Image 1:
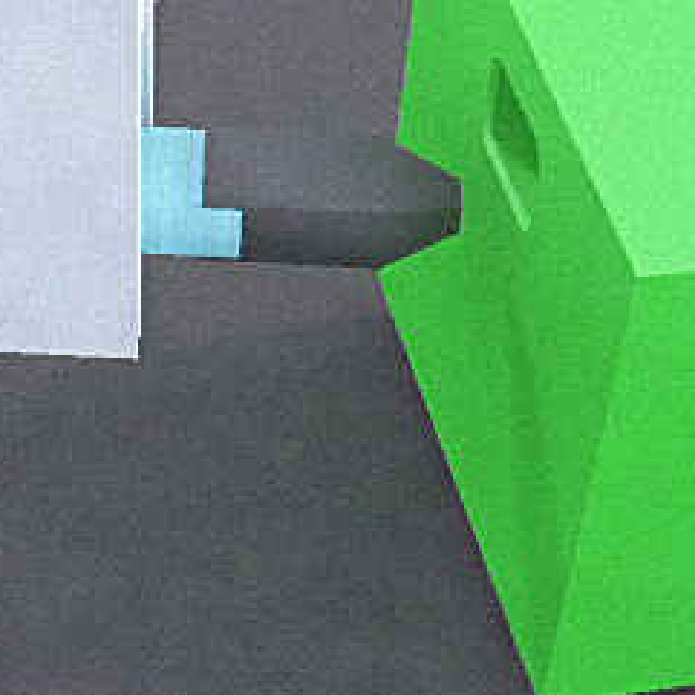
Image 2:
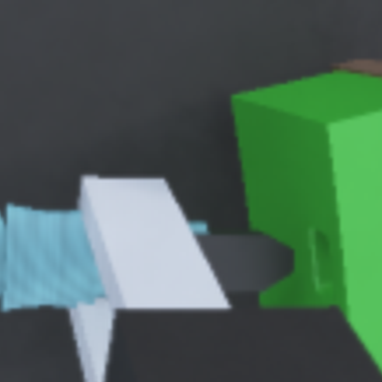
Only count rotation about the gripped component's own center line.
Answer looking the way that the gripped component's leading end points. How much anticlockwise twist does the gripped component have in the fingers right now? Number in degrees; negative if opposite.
19.8
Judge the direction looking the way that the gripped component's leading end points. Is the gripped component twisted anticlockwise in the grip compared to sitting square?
Yes
